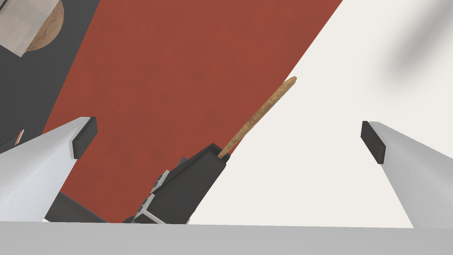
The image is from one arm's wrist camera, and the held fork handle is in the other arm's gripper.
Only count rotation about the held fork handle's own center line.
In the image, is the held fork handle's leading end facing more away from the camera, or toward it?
Toward

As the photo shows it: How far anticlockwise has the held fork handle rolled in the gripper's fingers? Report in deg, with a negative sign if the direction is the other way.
-25
